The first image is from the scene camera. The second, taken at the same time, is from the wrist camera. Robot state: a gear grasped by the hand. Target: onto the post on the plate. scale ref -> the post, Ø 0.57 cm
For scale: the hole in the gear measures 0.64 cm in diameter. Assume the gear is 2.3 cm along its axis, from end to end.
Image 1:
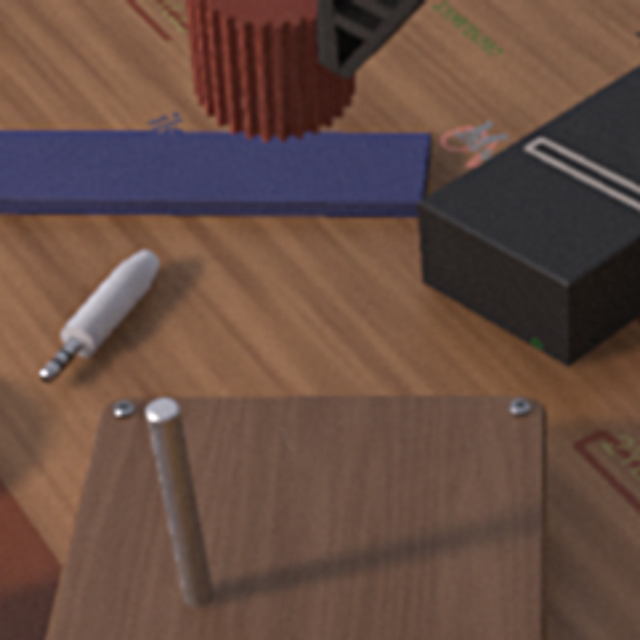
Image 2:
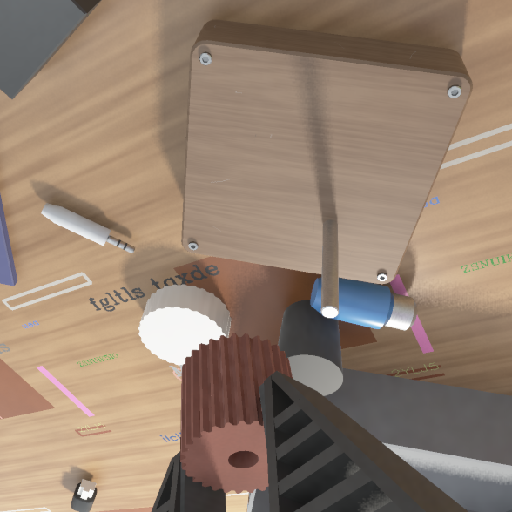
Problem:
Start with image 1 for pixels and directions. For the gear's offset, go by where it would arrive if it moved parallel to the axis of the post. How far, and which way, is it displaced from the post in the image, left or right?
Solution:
26.4 mm right
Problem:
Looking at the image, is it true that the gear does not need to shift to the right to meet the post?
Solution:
Yes
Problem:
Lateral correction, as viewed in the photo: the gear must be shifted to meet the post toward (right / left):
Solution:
Left
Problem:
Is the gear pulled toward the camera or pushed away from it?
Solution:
pushed
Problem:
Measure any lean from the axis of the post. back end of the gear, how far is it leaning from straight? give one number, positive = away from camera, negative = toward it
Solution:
-12°
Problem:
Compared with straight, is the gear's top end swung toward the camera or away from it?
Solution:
The top end is swung toward the camera.
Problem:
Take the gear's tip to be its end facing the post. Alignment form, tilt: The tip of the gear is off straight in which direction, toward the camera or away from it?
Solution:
The tip is off straight by 12° away from the camera.
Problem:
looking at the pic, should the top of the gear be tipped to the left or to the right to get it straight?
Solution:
left
